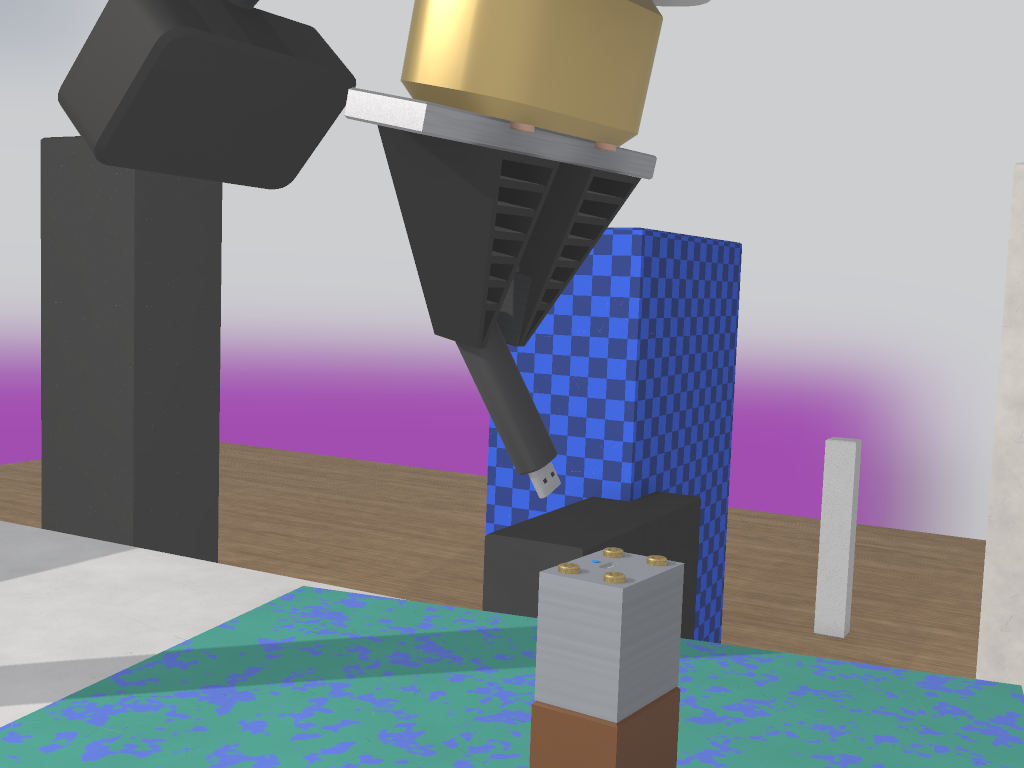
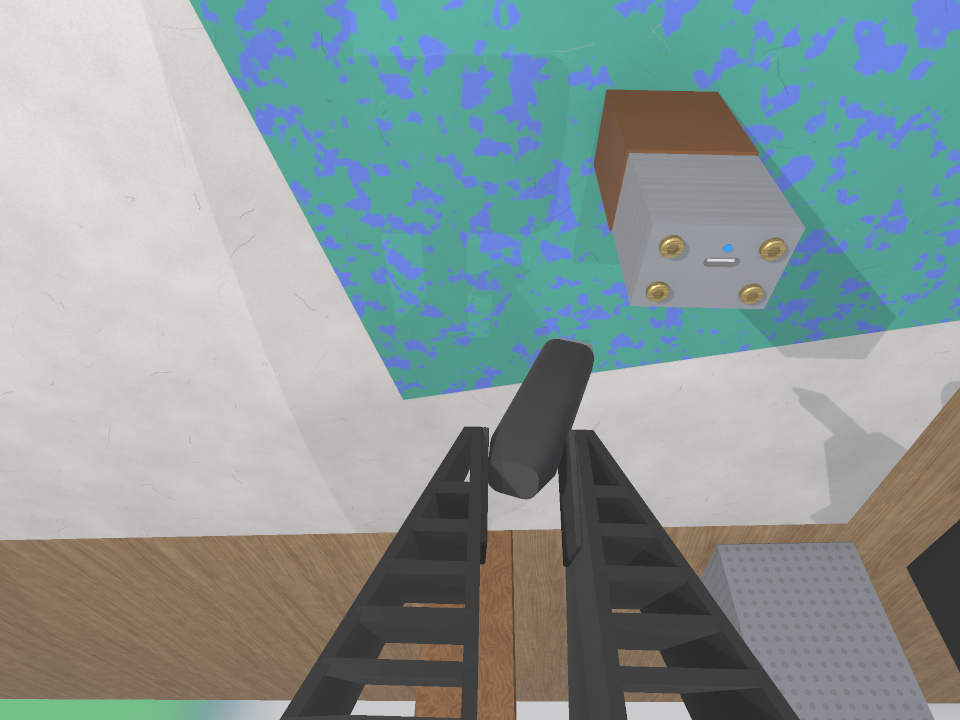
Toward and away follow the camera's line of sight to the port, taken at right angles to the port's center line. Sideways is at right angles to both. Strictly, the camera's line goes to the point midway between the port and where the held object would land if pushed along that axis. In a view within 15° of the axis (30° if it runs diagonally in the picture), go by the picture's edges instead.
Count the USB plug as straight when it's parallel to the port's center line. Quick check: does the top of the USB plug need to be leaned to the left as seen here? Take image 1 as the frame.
No.
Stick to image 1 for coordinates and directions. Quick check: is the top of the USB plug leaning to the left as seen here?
Yes.
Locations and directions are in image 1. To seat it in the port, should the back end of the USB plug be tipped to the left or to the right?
right
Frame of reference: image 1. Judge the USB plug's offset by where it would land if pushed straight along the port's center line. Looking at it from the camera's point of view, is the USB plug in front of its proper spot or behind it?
front
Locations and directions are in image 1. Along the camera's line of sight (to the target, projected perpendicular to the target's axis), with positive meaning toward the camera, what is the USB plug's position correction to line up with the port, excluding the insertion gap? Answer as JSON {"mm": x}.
{"mm": -34.1}
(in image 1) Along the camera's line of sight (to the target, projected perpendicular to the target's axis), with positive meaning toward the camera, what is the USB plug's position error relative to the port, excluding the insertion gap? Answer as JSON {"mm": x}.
{"mm": 34.1}
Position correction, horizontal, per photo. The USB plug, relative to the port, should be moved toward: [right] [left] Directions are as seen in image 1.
Right
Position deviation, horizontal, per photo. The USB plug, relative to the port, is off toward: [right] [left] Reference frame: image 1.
Left
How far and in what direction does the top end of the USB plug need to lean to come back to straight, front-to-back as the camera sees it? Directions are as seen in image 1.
6° away from the camera
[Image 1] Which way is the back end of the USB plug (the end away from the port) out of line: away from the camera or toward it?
Toward it
